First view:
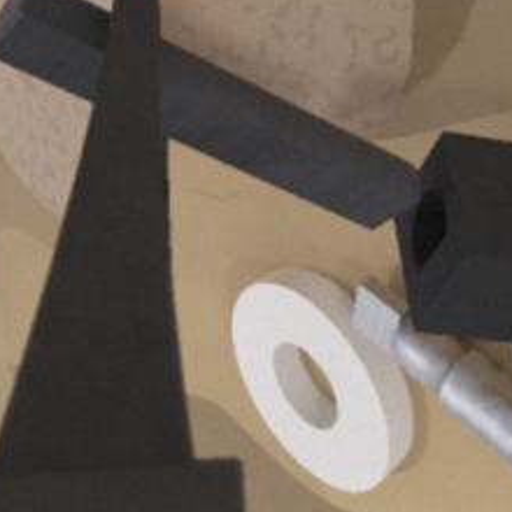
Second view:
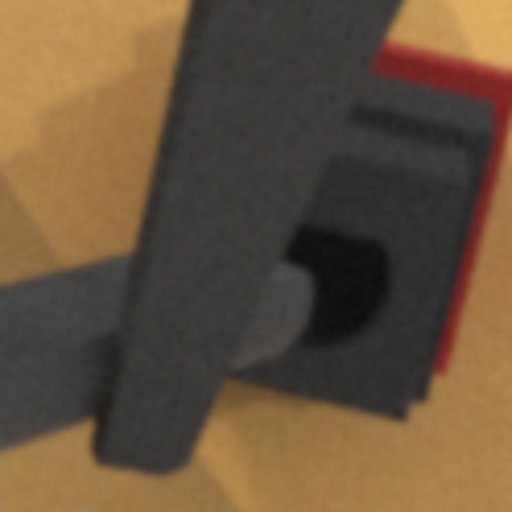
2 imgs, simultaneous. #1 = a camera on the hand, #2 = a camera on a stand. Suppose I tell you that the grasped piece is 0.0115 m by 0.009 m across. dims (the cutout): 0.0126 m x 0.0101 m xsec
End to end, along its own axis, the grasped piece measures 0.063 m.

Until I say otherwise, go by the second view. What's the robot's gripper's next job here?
Tilt the grasped piece's back end 20 deg right and 2 deg down in the image, pivoting on its tip. Roll it 4 deg counterclockwise, as seen from its back end. Move the grasped piece 0.0048 m right. Then push it straight in.
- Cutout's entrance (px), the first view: [427, 229]
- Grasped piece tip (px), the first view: [396, 199]
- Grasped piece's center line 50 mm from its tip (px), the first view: [98, 57]
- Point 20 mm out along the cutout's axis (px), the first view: [300, 212]
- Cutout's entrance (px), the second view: [314, 274]
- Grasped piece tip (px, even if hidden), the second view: [251, 288]
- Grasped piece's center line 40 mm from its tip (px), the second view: [18, 359]
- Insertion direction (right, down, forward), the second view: [0.13, -0.20, 0.97]
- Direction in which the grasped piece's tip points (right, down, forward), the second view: [0.47, -0.14, 0.87]
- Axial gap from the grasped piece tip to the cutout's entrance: 0.0067 m
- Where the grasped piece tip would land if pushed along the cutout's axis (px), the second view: [256, 273]
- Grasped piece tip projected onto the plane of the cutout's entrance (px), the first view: [438, 205]
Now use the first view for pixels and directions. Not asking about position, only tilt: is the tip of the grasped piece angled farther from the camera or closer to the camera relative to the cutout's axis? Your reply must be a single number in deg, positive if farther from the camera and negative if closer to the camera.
+15
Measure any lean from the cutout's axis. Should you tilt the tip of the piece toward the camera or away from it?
toward
